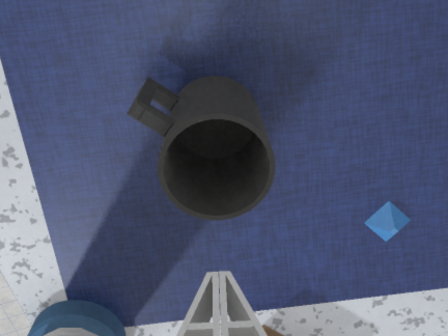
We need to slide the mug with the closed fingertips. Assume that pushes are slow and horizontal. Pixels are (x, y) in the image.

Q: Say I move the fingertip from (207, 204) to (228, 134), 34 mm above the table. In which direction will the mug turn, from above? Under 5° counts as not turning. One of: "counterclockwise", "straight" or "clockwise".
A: counterclockwise
